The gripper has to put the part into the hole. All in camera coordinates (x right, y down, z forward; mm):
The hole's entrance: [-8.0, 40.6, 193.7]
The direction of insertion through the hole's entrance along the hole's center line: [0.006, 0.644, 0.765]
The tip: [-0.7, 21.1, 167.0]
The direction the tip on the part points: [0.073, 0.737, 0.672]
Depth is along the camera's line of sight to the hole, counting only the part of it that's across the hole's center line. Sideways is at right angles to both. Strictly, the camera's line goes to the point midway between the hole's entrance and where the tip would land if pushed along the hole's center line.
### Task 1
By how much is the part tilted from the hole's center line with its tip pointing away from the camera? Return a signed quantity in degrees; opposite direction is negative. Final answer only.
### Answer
-8
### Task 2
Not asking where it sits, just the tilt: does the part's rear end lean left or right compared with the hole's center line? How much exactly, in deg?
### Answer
3° left
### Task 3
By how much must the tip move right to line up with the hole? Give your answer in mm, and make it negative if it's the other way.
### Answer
-7
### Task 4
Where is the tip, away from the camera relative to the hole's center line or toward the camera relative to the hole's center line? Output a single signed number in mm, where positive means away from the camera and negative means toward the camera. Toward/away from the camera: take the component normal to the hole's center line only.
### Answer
-3
